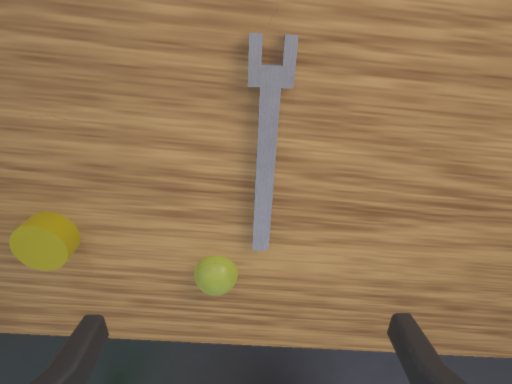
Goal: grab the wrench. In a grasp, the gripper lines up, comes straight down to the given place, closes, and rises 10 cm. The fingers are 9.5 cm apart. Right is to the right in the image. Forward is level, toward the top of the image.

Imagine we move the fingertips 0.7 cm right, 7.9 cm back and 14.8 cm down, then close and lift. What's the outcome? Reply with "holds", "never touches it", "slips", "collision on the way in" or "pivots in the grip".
never touches it
